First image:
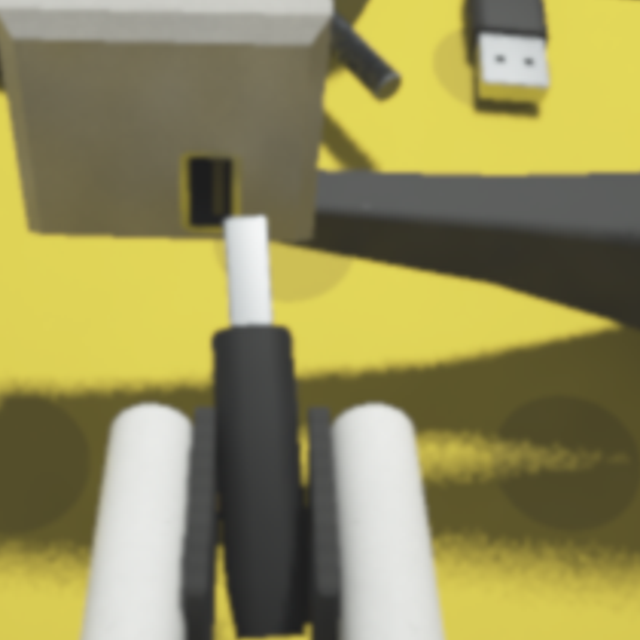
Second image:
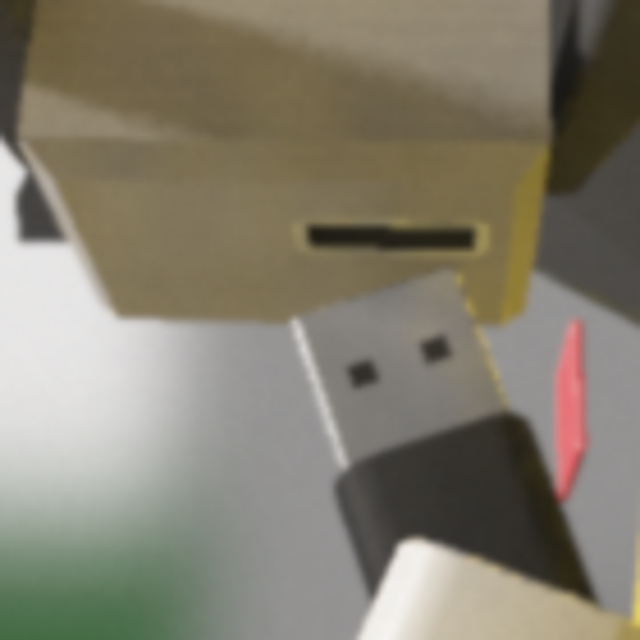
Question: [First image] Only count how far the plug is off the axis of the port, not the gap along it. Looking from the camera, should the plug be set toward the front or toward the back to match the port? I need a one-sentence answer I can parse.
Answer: It should be set toward the back.
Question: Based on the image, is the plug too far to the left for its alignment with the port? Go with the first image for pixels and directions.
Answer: No
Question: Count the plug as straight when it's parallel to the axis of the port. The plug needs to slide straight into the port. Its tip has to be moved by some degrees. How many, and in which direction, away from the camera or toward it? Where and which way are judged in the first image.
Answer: 20.3 degrees, away from the camera.
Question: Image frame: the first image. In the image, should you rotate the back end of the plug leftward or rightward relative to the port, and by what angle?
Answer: Leftward, 3.9°
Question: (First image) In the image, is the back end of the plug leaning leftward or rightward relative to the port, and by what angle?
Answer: Rightward, 3.9°
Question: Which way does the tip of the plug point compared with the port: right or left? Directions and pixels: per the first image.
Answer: Left
